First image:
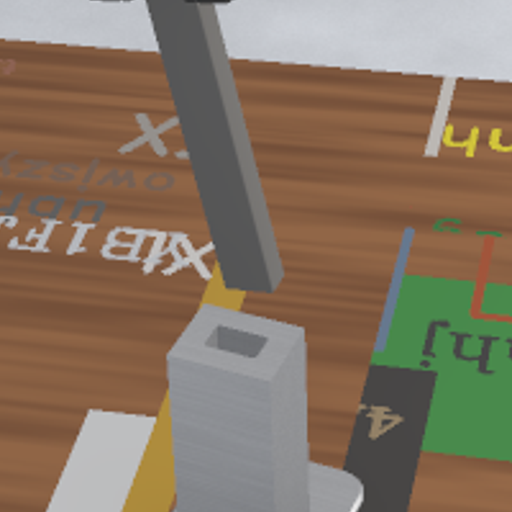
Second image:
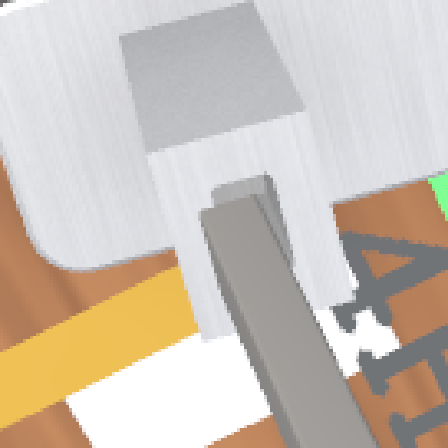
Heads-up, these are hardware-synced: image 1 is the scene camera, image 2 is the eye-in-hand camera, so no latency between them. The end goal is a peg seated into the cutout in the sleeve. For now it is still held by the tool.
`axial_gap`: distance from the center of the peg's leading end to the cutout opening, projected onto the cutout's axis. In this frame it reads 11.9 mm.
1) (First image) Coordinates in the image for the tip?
(254, 281)
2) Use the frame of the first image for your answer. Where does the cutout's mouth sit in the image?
(236, 341)
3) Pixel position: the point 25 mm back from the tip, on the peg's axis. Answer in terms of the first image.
(220, 155)
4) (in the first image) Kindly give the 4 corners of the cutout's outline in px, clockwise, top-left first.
(217, 324), (269, 337), (255, 358), (203, 345)
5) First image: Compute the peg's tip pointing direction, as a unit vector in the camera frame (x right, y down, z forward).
[0.21, 0.85, 0.49]
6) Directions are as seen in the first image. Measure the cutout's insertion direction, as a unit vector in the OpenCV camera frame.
[0.03, 0.86, 0.51]
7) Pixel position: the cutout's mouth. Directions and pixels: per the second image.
(253, 229)
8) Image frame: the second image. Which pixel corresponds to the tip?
(239, 247)
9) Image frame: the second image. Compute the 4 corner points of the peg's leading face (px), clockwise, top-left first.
(197, 211), (256, 193), (279, 282), (222, 300)
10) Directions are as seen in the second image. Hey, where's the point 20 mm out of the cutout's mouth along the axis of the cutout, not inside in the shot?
(280, 306)
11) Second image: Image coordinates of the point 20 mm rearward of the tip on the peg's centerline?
(293, 365)
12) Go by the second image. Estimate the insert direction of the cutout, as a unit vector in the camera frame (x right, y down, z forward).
[-0.20, -0.49, 0.85]
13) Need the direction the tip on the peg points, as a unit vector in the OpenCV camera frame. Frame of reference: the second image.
[-0.29, -0.61, 0.74]
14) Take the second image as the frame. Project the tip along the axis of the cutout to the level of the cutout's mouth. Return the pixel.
(225, 204)
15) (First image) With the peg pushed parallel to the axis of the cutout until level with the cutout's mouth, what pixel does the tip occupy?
(257, 338)
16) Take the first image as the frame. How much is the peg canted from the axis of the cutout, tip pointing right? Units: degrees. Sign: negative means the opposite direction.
+10.4
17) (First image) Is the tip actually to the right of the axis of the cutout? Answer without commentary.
yes
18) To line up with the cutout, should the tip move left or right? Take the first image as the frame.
left
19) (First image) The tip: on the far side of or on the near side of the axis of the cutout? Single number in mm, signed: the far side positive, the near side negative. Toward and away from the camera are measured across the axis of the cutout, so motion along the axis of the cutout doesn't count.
+0.5
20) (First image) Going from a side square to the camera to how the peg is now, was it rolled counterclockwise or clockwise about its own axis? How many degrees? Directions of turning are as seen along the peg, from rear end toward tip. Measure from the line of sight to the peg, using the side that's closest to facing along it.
clockwise, 32.5°
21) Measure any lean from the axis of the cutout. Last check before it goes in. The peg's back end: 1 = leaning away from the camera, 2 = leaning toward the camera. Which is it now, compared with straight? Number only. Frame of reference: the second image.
1
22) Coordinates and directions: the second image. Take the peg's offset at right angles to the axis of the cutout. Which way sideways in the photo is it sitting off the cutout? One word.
left
